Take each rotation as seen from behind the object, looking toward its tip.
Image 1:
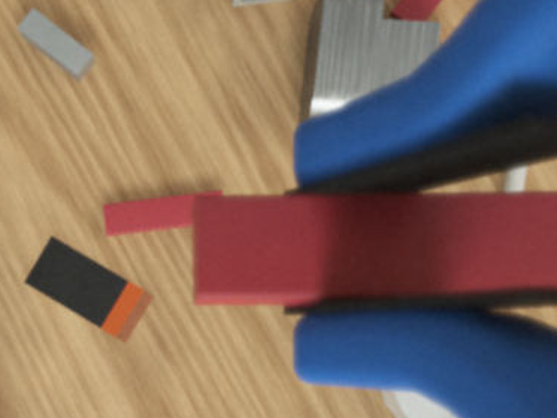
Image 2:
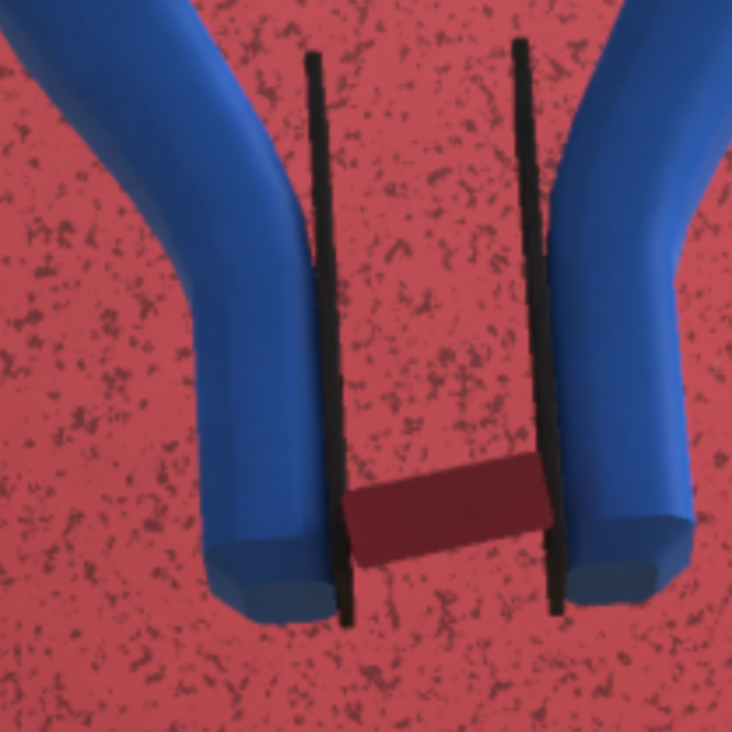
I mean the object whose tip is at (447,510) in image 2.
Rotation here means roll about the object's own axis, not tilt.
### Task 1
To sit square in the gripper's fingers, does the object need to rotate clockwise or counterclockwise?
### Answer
Counterclockwise
